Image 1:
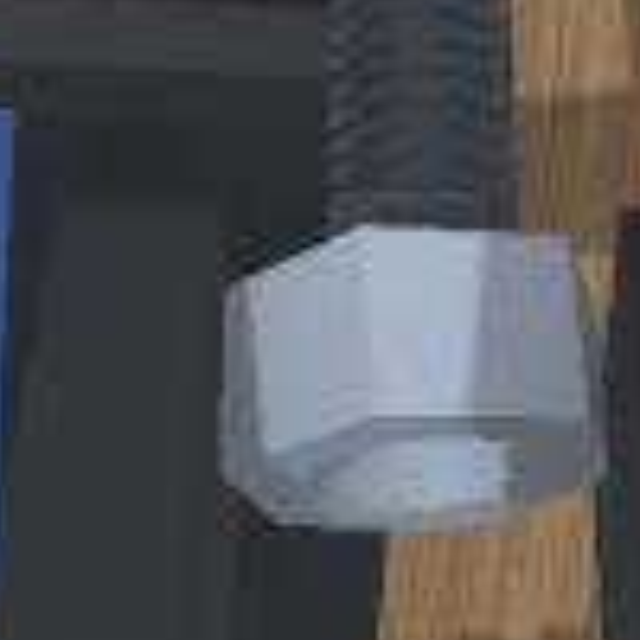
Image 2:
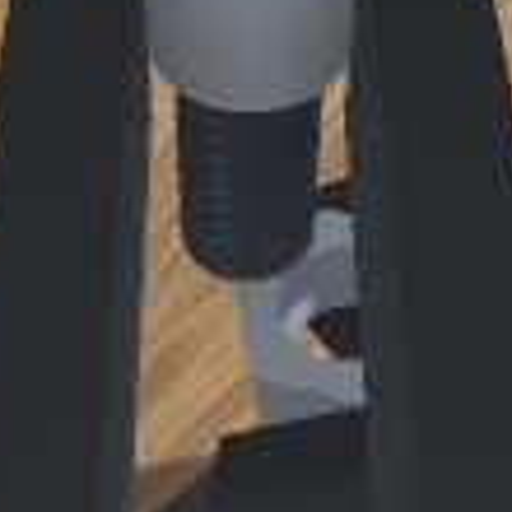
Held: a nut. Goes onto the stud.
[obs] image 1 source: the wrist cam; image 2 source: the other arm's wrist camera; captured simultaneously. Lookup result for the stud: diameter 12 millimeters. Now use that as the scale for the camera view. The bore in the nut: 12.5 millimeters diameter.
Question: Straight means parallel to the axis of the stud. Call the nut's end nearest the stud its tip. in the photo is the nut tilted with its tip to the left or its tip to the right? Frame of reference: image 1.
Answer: left
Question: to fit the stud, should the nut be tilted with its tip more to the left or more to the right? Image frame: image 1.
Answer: right
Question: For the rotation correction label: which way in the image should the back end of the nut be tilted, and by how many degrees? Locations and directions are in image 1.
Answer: Left, 5°
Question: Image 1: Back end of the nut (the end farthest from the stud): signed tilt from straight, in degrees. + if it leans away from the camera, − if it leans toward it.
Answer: -4°
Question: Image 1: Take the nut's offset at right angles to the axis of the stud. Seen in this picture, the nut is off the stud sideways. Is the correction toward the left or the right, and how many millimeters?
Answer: Toward the right, 0.8 mm
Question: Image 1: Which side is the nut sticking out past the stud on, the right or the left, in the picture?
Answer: left
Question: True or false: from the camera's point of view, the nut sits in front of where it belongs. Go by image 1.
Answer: True
